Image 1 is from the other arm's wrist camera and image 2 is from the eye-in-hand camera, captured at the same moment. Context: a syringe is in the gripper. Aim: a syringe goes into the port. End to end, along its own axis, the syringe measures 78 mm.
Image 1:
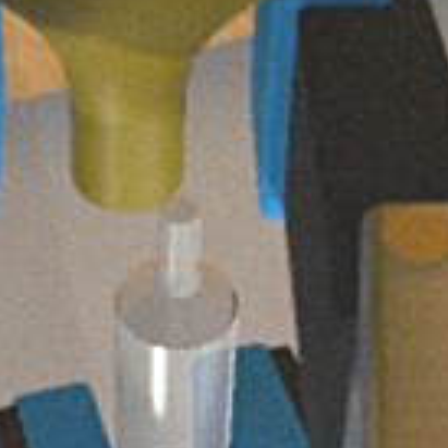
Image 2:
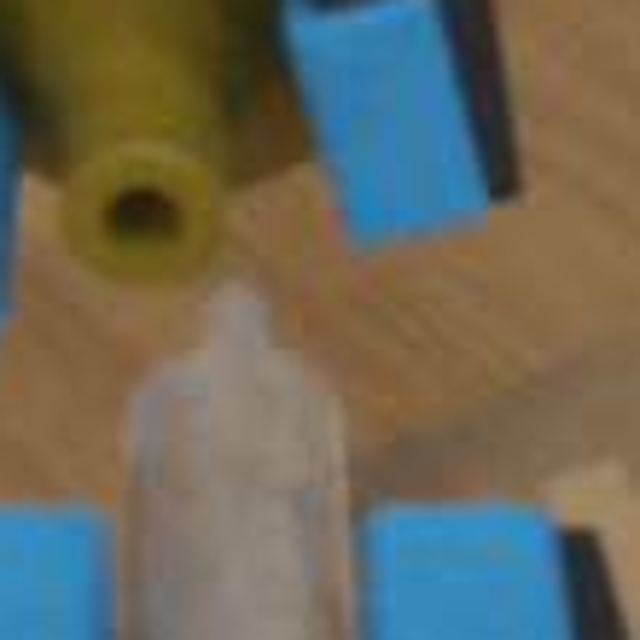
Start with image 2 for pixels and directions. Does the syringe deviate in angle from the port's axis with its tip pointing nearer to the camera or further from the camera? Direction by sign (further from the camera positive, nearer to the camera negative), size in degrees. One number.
0

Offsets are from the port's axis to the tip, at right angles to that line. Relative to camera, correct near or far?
Near
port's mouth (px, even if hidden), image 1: [127, 175]
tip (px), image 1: [179, 210]
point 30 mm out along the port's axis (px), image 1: [127, 397]
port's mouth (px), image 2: [143, 222]
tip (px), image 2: [234, 308]
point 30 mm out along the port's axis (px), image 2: [131, 526]
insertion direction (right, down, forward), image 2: [-0.01, -0.61, 0.79]
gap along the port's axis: 7.2 mm
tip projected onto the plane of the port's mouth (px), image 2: [233, 243]
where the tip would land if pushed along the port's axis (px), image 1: [180, 152]

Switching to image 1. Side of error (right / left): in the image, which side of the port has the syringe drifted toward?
Right

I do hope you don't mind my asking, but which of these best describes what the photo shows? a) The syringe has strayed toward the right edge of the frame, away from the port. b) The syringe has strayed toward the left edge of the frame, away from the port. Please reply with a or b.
a
